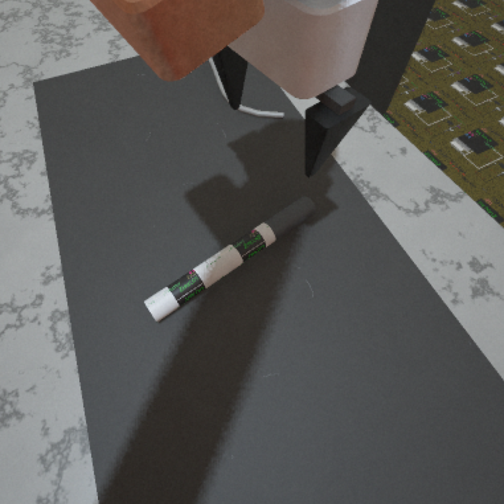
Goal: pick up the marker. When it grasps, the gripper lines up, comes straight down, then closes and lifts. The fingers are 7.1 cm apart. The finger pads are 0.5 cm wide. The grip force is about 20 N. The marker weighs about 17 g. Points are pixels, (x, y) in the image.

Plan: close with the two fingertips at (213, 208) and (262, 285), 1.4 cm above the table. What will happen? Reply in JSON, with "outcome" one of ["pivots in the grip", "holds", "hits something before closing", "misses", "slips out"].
{"outcome": "slips out"}
